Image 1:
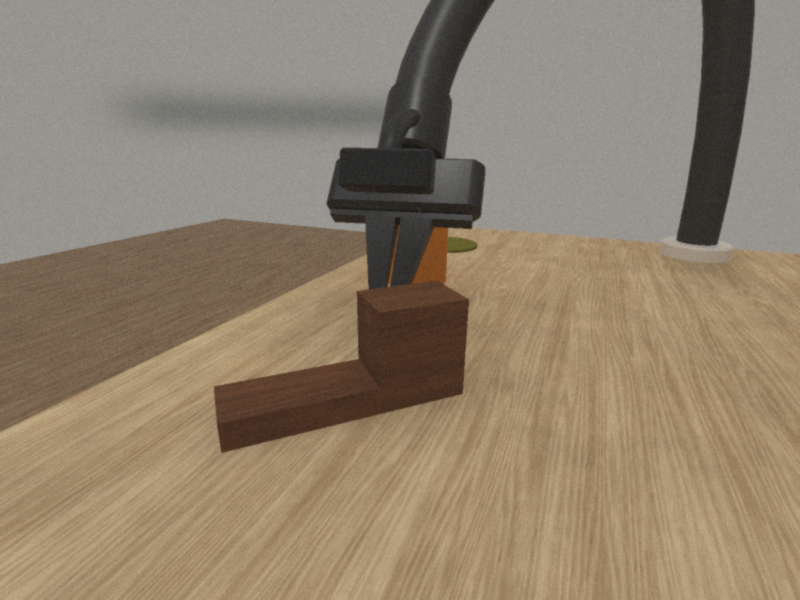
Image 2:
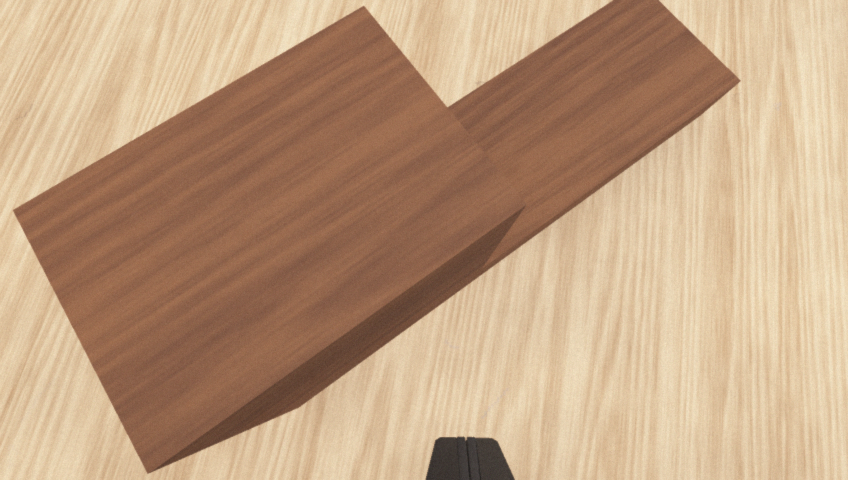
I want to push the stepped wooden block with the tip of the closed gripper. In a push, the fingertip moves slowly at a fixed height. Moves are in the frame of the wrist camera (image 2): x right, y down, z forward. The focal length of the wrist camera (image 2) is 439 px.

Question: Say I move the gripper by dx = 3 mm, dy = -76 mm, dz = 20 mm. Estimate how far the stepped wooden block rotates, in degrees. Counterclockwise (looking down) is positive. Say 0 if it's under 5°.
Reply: 28
